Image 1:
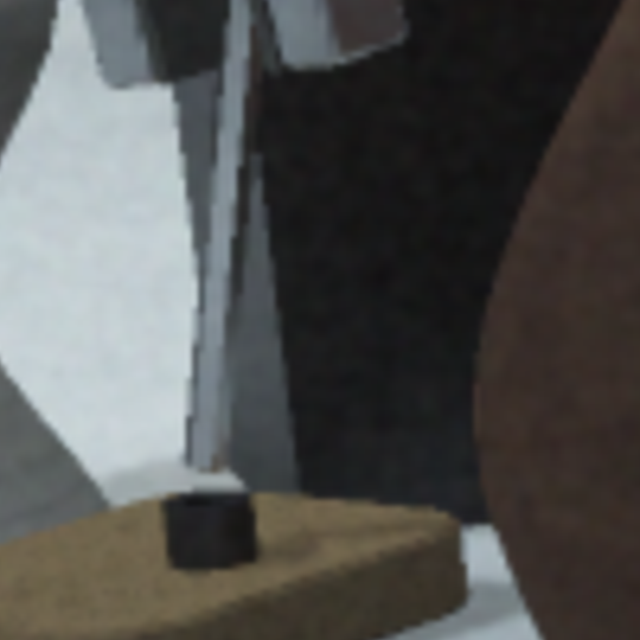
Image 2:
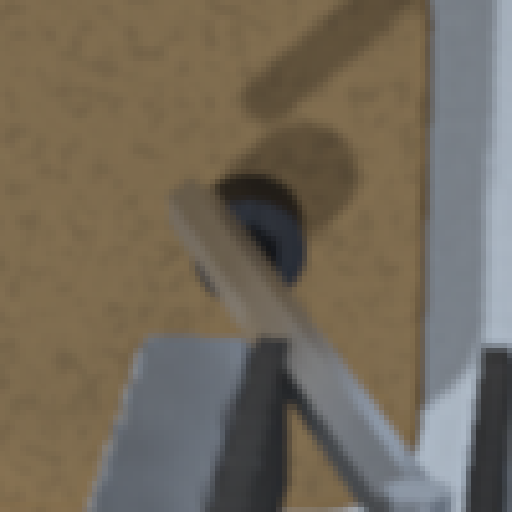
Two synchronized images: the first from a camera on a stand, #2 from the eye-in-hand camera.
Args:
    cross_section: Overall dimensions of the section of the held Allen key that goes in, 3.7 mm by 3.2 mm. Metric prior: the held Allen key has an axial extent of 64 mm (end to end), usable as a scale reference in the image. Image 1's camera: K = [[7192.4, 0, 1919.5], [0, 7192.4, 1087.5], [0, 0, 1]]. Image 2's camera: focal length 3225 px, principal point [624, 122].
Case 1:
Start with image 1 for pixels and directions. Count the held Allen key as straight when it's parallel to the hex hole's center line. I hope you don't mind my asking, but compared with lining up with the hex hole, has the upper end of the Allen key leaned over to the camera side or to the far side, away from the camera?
Camera side

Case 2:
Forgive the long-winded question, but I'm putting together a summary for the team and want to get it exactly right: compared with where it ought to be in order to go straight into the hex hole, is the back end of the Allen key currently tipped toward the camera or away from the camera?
Toward

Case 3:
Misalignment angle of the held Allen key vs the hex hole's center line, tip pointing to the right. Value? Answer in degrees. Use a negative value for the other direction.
-12

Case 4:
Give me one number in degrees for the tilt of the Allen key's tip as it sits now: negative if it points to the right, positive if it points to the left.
+12°

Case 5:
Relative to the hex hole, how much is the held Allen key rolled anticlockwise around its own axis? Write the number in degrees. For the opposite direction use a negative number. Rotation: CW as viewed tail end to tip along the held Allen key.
1

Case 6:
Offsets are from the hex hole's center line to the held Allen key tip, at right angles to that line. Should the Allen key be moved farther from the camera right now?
No

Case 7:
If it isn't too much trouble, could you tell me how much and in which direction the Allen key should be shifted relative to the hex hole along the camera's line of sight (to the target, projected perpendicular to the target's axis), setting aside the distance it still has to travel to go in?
6 mm toward the camera
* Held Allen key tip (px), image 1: [204, 468]
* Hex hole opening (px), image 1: [206, 499]
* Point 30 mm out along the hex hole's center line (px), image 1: [162, 155]
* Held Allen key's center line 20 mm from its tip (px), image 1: [224, 245]
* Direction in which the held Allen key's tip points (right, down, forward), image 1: [-0.16, 0.93, 0.32]
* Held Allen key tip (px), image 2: [191, 205]
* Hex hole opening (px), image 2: [249, 253]
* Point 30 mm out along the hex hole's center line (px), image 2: [253, 439]
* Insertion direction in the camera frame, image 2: [-0.12, -0.33, 0.94]
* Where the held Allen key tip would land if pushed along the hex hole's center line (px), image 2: [191, 197]
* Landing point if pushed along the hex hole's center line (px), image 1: [206, 484]

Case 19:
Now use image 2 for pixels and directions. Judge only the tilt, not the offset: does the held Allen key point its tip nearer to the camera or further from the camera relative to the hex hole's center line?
Further

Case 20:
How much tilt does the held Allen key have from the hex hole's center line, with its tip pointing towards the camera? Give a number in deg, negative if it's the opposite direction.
-6

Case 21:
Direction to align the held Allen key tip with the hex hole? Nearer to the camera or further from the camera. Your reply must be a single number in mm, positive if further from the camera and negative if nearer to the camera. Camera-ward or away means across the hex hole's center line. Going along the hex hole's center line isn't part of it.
4

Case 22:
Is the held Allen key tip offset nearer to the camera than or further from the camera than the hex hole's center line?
Nearer
